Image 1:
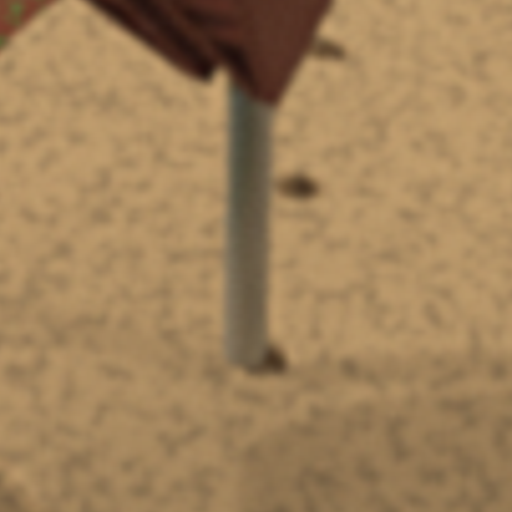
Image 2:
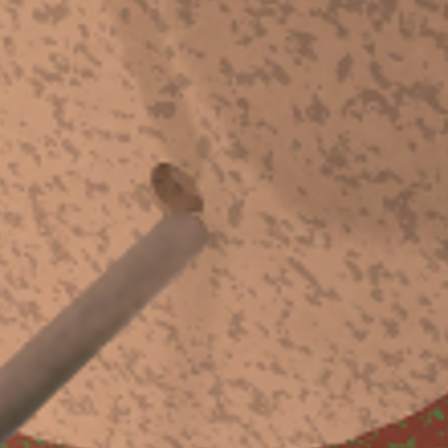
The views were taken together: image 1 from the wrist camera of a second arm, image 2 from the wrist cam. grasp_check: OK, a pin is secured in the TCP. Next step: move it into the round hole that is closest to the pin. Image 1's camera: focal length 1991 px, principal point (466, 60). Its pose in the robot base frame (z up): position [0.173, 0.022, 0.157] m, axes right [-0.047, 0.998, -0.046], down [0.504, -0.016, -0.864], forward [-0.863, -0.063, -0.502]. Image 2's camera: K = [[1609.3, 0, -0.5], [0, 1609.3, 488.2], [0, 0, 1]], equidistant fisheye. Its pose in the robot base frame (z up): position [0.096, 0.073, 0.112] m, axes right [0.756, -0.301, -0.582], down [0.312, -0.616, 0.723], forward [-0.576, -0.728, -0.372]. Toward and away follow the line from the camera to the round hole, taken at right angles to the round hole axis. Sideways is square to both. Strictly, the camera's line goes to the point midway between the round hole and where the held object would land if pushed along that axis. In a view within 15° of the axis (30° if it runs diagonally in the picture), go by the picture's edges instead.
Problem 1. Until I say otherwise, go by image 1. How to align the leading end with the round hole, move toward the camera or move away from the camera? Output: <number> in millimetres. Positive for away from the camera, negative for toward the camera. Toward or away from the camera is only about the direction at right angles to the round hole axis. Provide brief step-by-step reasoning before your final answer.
Image 1: leading end at (244, 364), round hole at (263, 356)
Image 2: leading end at (196, 222), round hole at (172, 191)
Let g be the gap along the axis, d the offset away from image 1's camera, and s the offset to the right in image 1
s ≈ -1.8 mm
In image 1 it looks -0.7 mm out along the axis: 0.78 g + 0.63 d = -0.7
In image 2 it looks 3.1 mm across the axis (right is positive): -0.62 d - 0.78 s = 3.1
Solving: g = 1.3 mm, d = -2.7 mm
Final answer: 2.7
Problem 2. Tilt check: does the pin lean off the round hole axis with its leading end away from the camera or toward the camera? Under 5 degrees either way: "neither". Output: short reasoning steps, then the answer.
Leading end at (244, 364)
20 mm back along its center line: (248, 180)
If it were straight, that would be at (242, 185)
The difference has a component of 5.5 px away from the camera
At about 6.36 px/mm, that's 5.5 / 6.36 = 0.9 mm
Its rear end leans asin(0.9 / 20) = 3° that way, so its leading end points toward the camera
Final answer: neither
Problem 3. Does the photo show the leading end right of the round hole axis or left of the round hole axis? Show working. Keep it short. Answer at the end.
Leading end at (244, 364), round hole at (263, 356)
Gap along the axis ≈ 1.3 mm
Pushed straight in, it lands at (244, 375)
Its miss has a component of 18.9 px left
Scale that way ≈ 10.72 px/mm
Offset = 18.9 / 10.72 = 1.8 mm
Final answer: left
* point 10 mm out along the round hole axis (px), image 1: (262, 270)
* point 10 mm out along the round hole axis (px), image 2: (101, 264)
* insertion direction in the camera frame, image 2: [0.61, -0.66, 0.44]
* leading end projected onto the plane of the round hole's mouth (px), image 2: (205, 213)
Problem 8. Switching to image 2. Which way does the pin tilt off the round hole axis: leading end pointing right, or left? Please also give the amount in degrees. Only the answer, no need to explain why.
right, 3 degrees
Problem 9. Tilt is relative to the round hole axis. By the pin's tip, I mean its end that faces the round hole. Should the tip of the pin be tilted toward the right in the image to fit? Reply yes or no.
no
